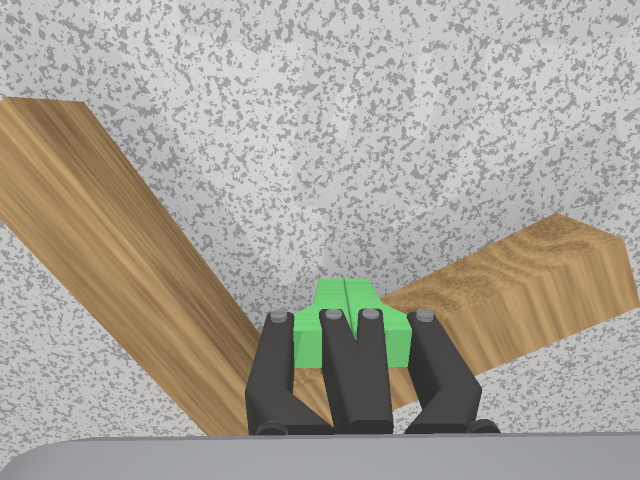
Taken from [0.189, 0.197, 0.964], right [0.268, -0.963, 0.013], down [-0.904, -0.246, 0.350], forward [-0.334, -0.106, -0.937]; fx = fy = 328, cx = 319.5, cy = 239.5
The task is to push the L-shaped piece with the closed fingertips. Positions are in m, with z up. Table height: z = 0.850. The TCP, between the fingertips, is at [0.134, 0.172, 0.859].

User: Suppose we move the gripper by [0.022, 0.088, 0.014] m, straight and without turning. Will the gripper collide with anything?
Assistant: Yes
